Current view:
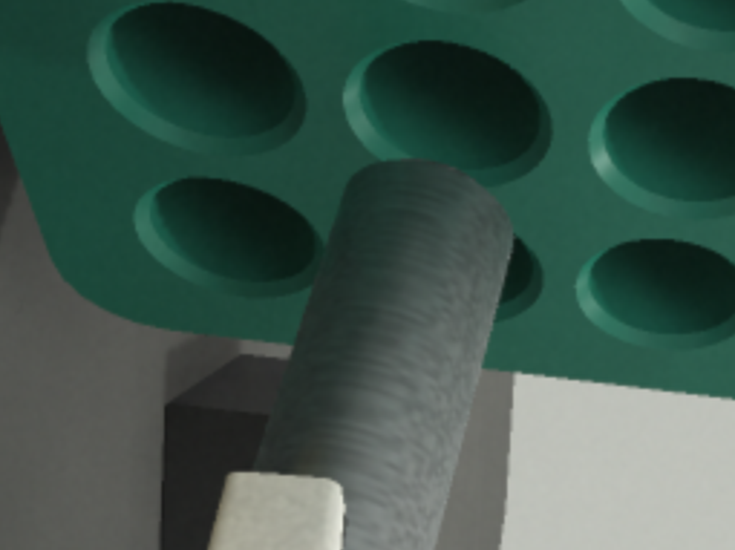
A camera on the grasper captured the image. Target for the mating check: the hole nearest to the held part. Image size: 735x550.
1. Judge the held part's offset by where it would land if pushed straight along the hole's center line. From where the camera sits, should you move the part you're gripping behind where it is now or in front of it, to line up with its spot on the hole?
In front
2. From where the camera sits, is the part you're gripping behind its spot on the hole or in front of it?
Behind
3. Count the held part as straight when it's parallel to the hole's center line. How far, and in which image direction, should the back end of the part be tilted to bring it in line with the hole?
5° to the right
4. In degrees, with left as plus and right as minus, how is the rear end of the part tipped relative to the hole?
+5°
